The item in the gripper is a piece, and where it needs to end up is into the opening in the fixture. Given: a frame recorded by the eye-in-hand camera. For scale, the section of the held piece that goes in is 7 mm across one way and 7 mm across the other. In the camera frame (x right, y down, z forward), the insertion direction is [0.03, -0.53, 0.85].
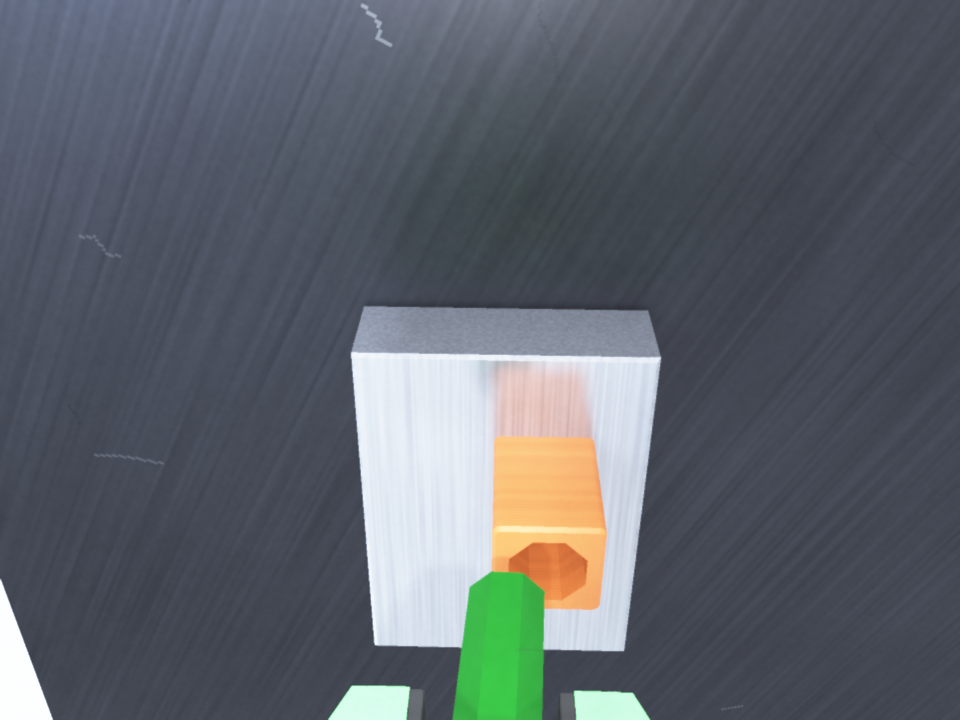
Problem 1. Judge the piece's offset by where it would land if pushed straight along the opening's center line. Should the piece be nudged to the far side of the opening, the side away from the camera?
Yes
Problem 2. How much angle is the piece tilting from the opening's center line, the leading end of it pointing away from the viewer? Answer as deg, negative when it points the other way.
4
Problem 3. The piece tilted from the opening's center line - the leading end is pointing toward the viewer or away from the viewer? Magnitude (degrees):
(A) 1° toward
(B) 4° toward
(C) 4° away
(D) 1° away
C
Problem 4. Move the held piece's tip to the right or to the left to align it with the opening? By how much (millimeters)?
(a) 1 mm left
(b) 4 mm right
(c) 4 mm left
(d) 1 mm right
b
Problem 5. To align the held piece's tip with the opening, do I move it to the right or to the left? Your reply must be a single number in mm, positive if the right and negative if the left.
4
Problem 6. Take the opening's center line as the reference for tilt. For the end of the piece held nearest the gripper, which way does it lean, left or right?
left
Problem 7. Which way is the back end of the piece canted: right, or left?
It's canted left.
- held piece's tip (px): (506, 601)
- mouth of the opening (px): (547, 572)
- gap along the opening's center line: 5 mm
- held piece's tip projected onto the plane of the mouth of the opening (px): (506, 563)
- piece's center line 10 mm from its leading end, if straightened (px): (506, 690)
